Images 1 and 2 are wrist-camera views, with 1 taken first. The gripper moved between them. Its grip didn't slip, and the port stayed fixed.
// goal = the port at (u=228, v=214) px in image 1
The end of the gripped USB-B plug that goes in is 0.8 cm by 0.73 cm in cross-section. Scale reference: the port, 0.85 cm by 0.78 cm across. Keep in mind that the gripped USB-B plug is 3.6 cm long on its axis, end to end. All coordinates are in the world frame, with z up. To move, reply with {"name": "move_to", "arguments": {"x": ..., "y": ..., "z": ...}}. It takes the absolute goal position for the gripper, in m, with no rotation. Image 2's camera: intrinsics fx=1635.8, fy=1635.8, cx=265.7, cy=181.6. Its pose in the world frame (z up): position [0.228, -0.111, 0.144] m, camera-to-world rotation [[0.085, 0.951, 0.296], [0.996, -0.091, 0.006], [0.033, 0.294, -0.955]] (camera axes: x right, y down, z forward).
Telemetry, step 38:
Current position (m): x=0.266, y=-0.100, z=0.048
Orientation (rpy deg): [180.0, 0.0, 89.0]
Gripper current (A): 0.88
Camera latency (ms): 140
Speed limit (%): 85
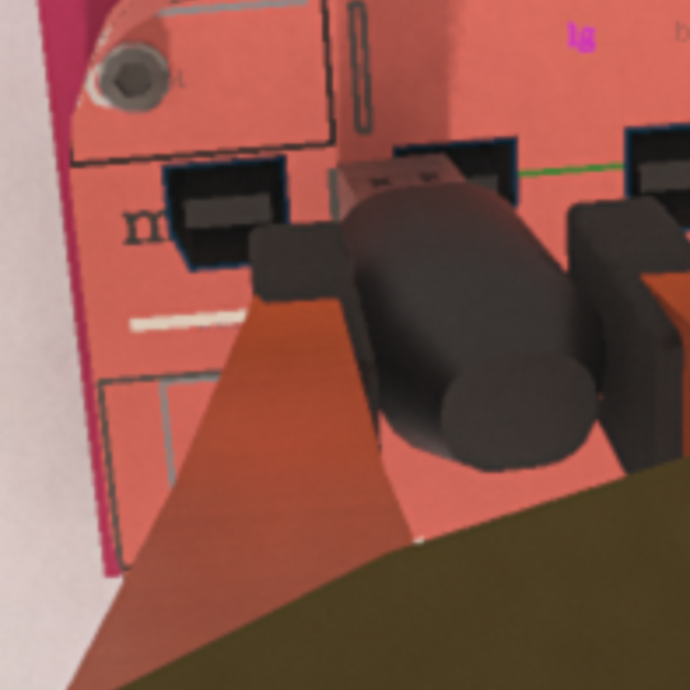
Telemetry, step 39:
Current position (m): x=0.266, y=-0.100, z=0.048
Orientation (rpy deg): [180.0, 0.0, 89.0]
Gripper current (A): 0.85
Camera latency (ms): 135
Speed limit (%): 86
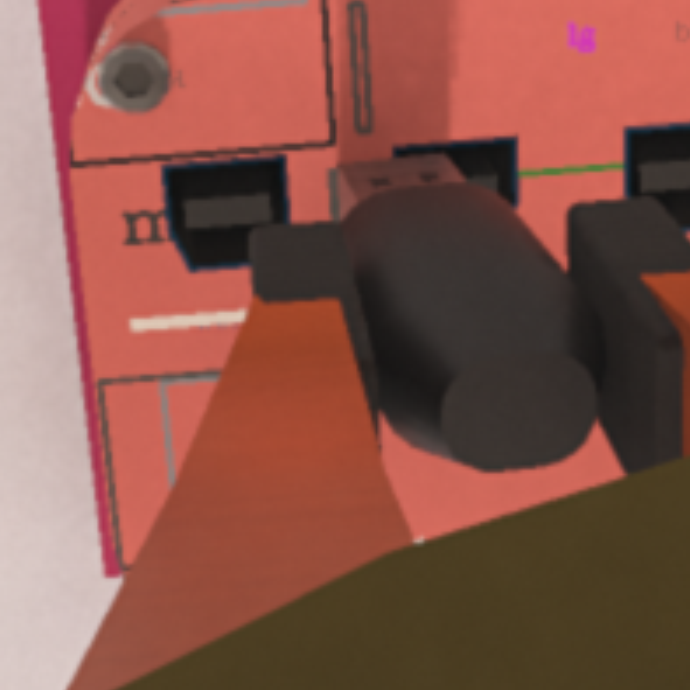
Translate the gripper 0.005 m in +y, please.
{"name": "move_to", "arguments": {"x": 0.266, "y": -0.095, "z": 0.048}}
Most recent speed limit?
86%
